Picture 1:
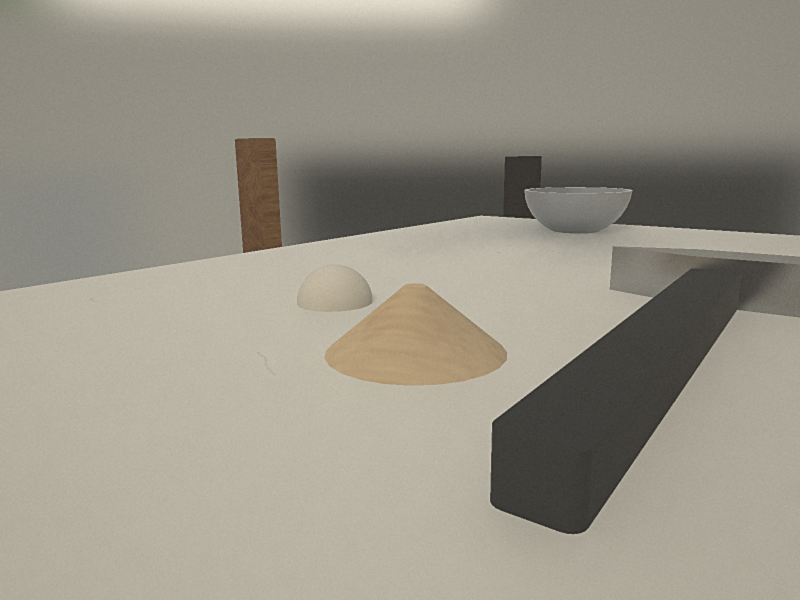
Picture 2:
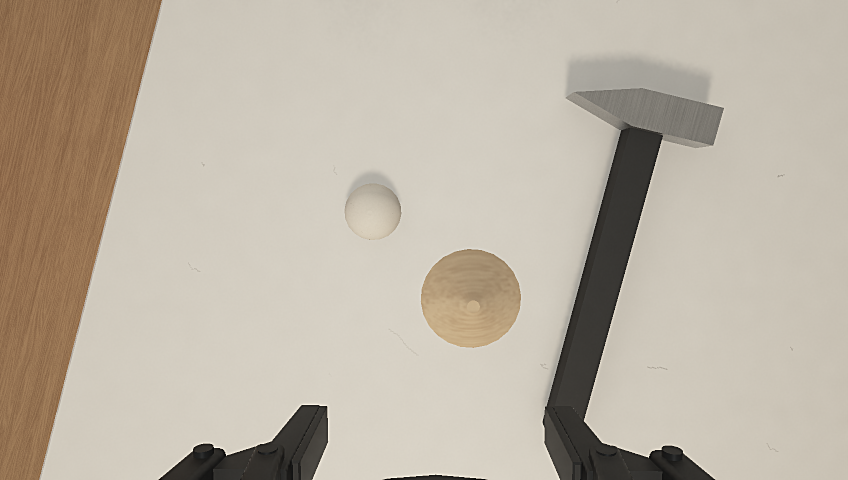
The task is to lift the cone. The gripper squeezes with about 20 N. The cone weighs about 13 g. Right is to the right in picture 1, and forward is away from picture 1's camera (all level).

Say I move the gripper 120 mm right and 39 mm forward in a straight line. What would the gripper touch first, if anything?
Nothing
